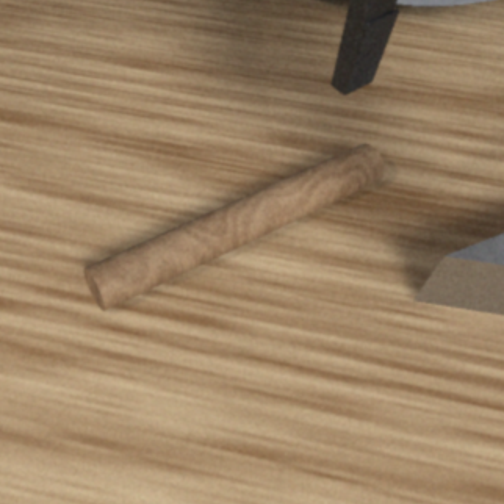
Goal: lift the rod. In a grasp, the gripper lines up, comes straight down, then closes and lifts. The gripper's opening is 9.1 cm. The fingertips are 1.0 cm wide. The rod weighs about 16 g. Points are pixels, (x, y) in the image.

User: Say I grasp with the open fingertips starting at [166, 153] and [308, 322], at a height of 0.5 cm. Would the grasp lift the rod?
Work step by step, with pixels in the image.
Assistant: Way in: clear.
The fingers overlap it by 1.1 cm from their tips.
Width at the pads: 1.6 cm
Once gripped, the pads press on it head-on.
Weight: about 16 g
Center of mass: [242, 221], 0.4 cm horizontally from the middle of where it's gripped
The pads can hold that.
Answer: Yes.
